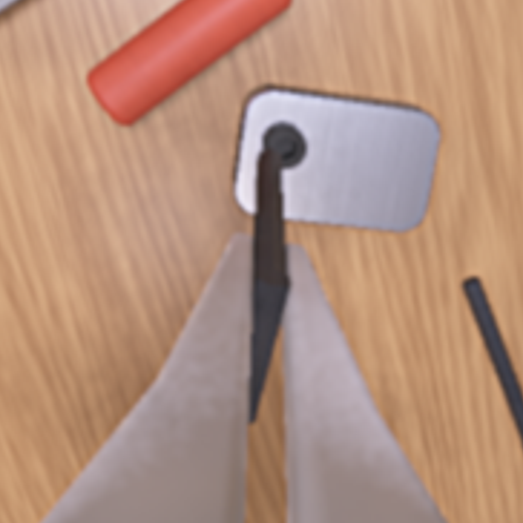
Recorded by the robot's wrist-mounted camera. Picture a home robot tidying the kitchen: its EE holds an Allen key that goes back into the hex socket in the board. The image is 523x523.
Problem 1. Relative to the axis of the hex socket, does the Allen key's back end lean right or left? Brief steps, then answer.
Tip at [268, 159]
50 mm back along its center line: [269, 231]
If it were straight, that would be at [288, 207]
The difference has a component of 19.4 px left
At about 4.52 px/mm, that's 19.4 / 4.52 = 4.3 mm
Its back end leans asin(4.3 / 50) = 5° that way, so its tip points right
Final answer: left

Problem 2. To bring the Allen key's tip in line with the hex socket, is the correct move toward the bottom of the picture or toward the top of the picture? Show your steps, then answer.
Tip at [268, 159], hex socket at [285, 148]
Gap along the axis ≈ 23.2 mm
Pushed straight in, it lands at [261, 143]
Its miss has a component of 5.2 px toward the top of the picture
Scale that way ≈ 3.26 px/mm
Offset = 5.2 / 3.26 = 1.6 mm
Final answer: down

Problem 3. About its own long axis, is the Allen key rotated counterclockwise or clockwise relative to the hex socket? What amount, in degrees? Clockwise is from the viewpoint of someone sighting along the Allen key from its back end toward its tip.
Unclear from this view: probably between 20° clockwise and 8° counterclockwise. A closer look or another angle would help.

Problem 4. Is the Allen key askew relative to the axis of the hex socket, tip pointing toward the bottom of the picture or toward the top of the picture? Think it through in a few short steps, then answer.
Tip at [268, 159]
50 mm back along its center line: [269, 231]
If it were straight, that would be at [288, 207]
The difference has a component of 23.9 px toward the bottom of the picture
At about 4.37 px/mm, that's 23.9 / 4.37 = 5.5 mm
Its back end leans asin(5.5 / 50) = 6° that way, so its tip points toward the top of the picture
Final answer: up
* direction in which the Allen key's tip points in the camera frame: [0.00, -0.39, 0.92]
